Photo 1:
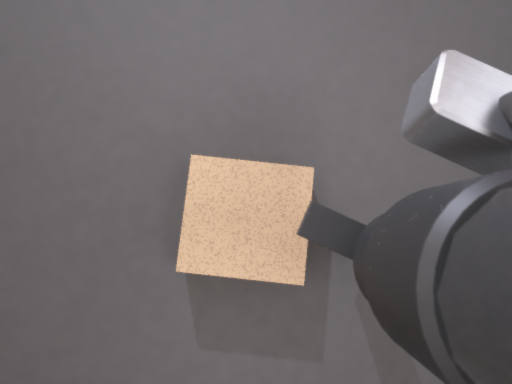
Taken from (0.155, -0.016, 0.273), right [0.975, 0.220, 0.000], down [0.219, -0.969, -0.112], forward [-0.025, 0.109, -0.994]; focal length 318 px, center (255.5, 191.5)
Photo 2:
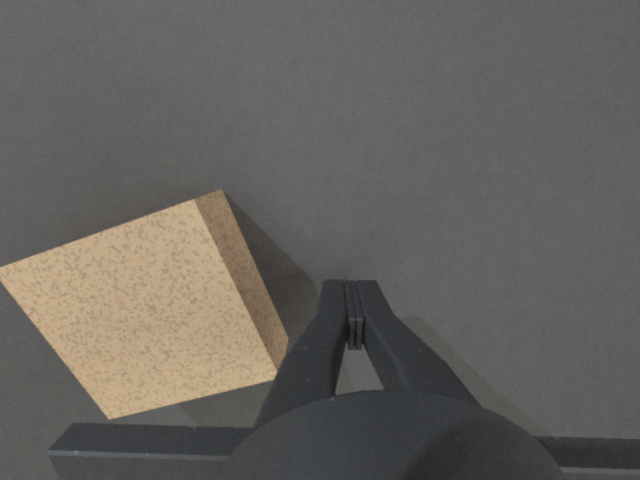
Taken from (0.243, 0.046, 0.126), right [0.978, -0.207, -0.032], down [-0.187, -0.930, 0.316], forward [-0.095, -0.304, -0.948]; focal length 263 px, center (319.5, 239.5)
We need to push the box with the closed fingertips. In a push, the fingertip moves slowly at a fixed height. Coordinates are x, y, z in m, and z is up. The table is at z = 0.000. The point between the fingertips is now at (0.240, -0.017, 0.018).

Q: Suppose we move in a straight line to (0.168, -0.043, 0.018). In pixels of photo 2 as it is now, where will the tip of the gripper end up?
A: (221, 360)

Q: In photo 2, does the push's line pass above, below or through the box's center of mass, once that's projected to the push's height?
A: Below it

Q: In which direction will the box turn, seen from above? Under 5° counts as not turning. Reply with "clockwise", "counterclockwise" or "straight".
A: clockwise
